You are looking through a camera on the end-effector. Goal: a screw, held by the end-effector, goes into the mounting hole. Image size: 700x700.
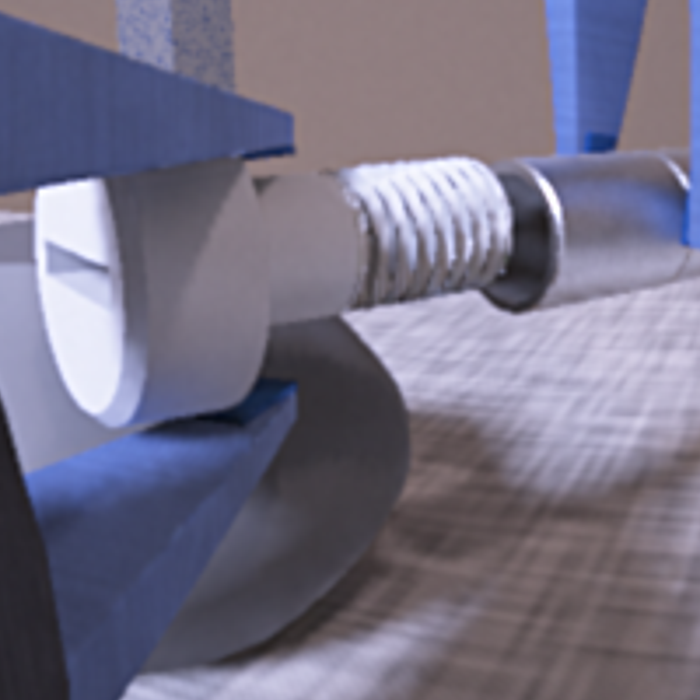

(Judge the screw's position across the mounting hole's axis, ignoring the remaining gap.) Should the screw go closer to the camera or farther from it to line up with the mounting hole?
Farther
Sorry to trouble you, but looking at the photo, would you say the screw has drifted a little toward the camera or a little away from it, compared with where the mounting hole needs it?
toward
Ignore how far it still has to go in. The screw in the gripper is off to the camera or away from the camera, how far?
To the camera, 4.1 mm.
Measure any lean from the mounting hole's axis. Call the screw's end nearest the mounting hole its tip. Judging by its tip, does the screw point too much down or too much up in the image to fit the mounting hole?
up
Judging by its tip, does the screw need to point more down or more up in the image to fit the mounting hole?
down
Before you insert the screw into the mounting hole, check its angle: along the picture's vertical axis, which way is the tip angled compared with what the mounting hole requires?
Up
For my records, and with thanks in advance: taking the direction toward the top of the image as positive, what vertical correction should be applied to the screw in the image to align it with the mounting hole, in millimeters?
-2.7 mm
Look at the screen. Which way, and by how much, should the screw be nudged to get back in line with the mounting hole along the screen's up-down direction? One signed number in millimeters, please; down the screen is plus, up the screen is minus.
+2.7 mm
